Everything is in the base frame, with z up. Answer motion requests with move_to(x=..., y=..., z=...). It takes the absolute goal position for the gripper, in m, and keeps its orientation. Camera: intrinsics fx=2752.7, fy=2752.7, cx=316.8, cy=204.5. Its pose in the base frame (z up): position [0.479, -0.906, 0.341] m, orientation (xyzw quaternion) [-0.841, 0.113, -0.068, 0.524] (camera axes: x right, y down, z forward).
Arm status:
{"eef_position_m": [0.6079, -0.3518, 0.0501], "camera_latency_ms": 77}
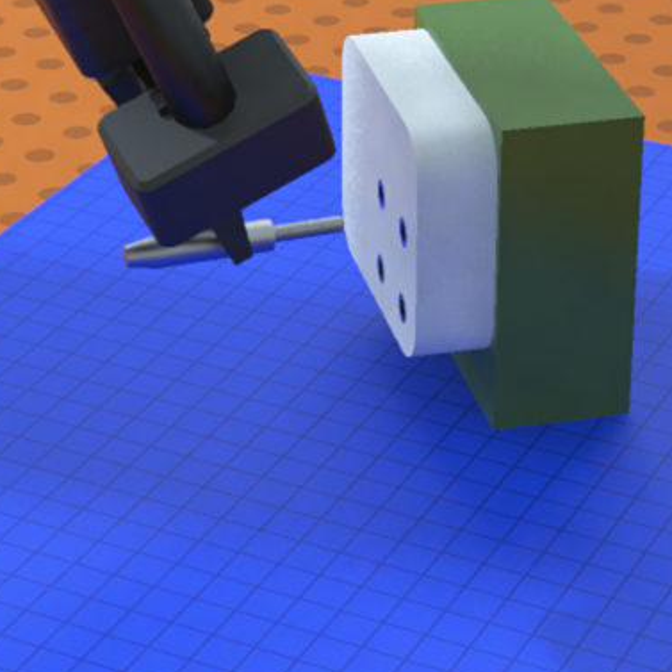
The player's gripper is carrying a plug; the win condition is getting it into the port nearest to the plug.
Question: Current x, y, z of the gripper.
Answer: [0.6079, -0.3518, 0.0501]
